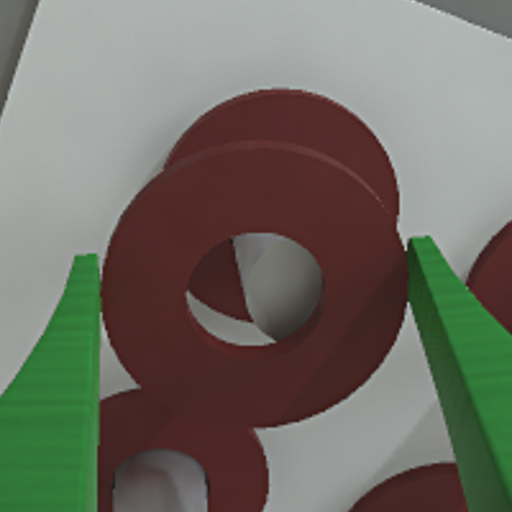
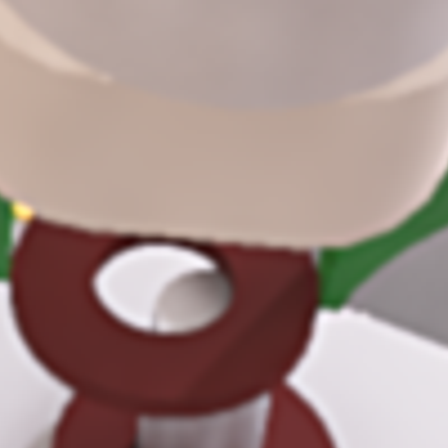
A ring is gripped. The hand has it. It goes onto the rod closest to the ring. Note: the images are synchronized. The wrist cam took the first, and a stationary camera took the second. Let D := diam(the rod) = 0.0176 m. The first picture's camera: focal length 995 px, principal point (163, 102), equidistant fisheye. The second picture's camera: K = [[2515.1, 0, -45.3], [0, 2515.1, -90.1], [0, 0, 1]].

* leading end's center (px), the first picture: (254, 285)
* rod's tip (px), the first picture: (307, 291)
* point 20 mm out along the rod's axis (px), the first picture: (331, 358)
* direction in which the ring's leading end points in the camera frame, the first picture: [0.01, -0.24, 0.97]
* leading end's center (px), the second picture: (162, 298)
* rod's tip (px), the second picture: (217, 316)
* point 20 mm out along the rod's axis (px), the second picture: (232, 216)
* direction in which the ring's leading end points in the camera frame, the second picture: [-0.01, 0.77, 0.64]
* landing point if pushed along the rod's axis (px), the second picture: (162, 301)
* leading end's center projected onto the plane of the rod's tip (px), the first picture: (253, 283)

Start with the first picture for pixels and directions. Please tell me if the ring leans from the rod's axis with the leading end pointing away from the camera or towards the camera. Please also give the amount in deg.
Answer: 0°

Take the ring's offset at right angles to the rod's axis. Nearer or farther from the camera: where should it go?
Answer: farther

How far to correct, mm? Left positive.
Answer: -6.9 mm

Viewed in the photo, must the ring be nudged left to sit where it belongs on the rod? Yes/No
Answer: No

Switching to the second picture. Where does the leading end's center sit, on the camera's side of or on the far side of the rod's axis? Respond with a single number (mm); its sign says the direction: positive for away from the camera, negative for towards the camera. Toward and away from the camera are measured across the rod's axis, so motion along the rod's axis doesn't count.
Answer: 1.1

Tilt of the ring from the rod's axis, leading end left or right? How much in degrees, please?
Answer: right, 1°
